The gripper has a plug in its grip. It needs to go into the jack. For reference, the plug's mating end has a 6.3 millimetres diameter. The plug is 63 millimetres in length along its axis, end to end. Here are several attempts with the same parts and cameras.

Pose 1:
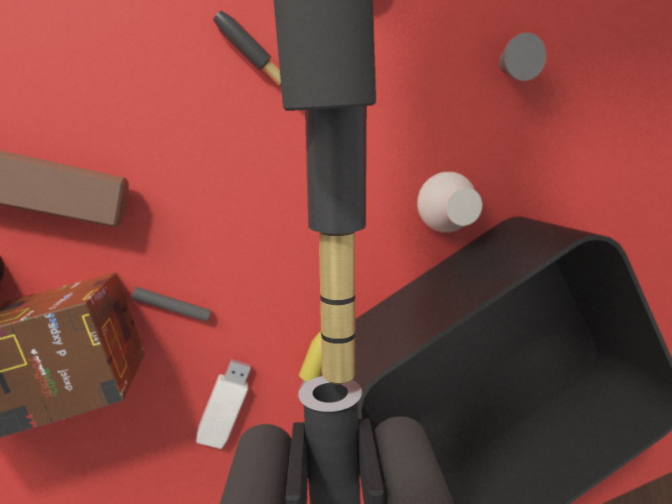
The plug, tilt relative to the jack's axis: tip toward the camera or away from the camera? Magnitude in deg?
0°

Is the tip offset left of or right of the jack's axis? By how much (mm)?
Right, 1.8 mm

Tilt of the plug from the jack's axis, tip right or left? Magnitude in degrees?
Left, 1°

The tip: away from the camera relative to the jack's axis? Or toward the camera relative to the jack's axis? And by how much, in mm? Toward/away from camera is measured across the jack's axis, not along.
Toward, 1.2 mm
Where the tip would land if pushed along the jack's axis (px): (339, 395)

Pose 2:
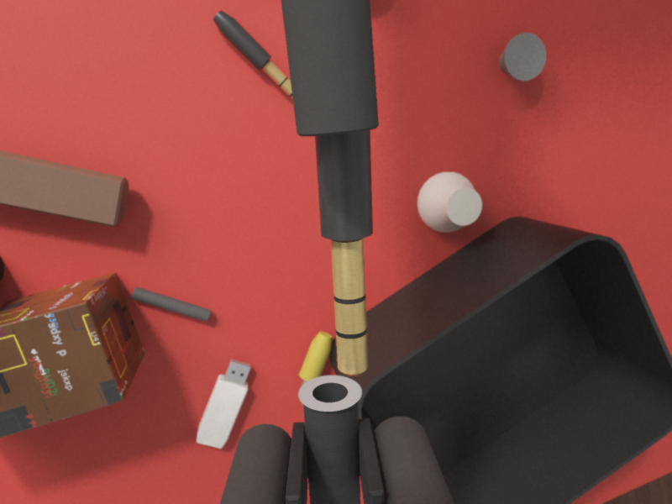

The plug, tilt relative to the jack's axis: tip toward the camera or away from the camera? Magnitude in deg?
Away, 1°

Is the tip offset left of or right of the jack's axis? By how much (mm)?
Right, 4.8 mm

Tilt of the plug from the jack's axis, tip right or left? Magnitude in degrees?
Right, 1°

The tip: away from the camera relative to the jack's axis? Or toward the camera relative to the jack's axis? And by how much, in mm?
Away, 7.7 mm
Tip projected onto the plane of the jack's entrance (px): (353, 371)

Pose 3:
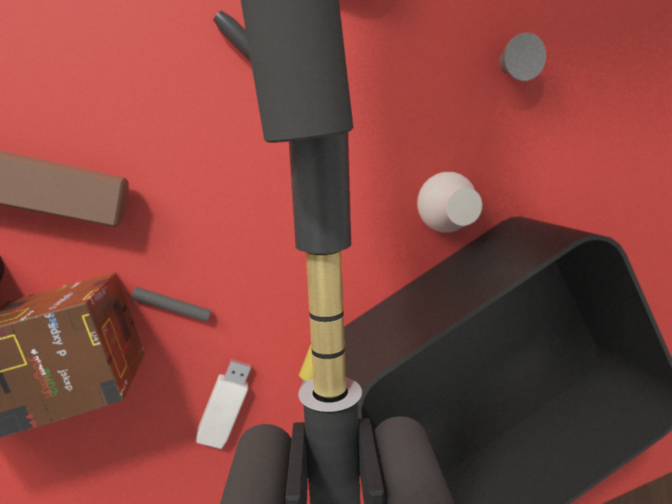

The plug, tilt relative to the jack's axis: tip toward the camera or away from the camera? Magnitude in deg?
0°

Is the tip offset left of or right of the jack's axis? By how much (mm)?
0.0 mm

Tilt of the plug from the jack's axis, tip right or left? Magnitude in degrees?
0°

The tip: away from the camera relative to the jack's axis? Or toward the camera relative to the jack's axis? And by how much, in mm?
0.0 mm
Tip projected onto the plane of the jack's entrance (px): (330, 392)

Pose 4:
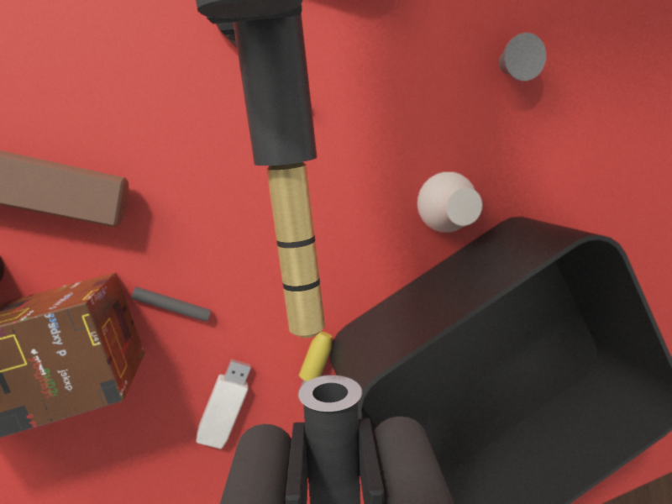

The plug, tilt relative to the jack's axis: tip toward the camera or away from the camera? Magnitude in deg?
0°

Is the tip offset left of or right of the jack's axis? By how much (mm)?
Left, 3.6 mm

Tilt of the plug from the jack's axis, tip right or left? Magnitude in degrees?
Right, 4°

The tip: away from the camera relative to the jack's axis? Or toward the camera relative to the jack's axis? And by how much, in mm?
Toward, 5.2 mm
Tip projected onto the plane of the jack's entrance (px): (312, 409)

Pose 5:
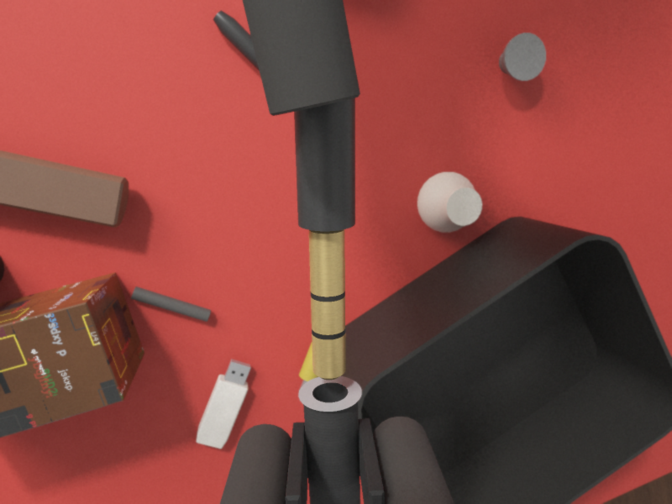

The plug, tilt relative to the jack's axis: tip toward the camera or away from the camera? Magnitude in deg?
Away, 1°

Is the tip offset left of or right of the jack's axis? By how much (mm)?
0.0 mm

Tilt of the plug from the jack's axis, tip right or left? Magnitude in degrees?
Left, 1°

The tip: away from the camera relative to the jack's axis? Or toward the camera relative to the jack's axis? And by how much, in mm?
Away, 0.1 mm
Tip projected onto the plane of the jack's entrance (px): (330, 392)

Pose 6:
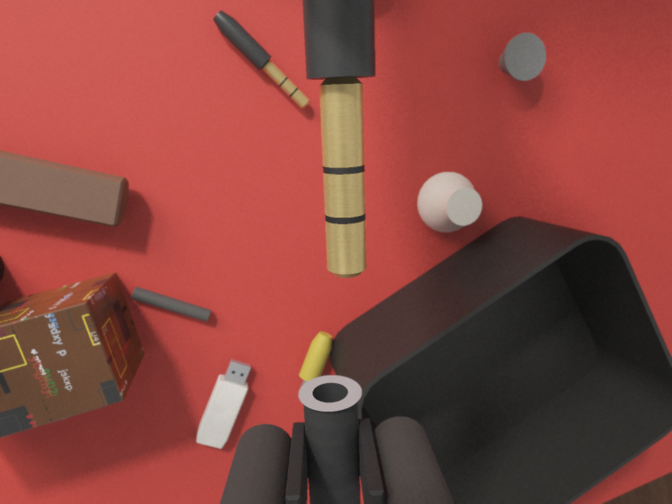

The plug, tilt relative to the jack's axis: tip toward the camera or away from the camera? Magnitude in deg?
0°

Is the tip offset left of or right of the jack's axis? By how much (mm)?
Right, 3.8 mm

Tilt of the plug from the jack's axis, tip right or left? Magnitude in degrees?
0°

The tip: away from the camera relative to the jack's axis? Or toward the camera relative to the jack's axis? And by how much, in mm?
Toward, 8.7 mm
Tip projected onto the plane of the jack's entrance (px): (351, 419)

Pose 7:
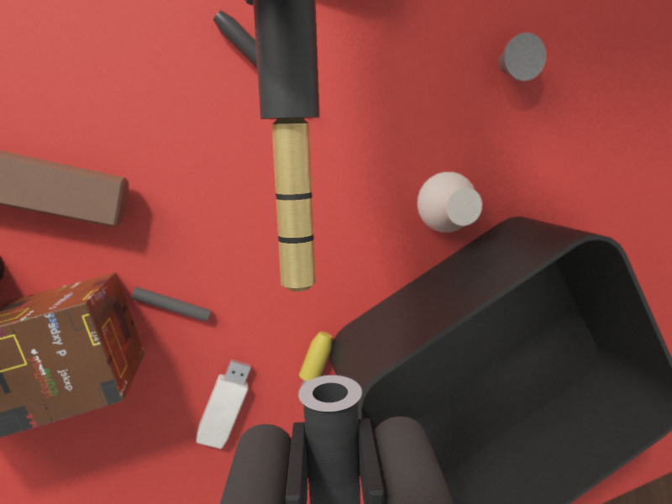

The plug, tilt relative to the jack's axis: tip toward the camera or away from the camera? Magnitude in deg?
Toward, 4°

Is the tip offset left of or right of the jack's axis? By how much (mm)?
Left, 4.9 mm

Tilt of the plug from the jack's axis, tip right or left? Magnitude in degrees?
Left, 1°

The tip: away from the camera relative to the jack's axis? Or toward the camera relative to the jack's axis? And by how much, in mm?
Away, 0.5 mm
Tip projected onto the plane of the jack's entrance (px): (305, 392)

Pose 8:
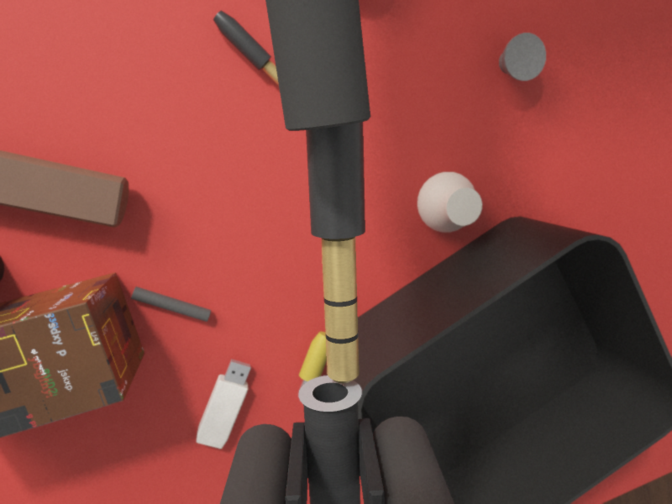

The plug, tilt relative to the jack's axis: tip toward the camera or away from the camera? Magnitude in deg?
Toward, 1°

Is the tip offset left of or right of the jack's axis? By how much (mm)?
Right, 2.7 mm

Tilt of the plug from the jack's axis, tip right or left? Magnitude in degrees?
0°

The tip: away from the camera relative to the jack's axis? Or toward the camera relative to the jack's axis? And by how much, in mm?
Away, 2.8 mm
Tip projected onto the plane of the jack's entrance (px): (343, 383)
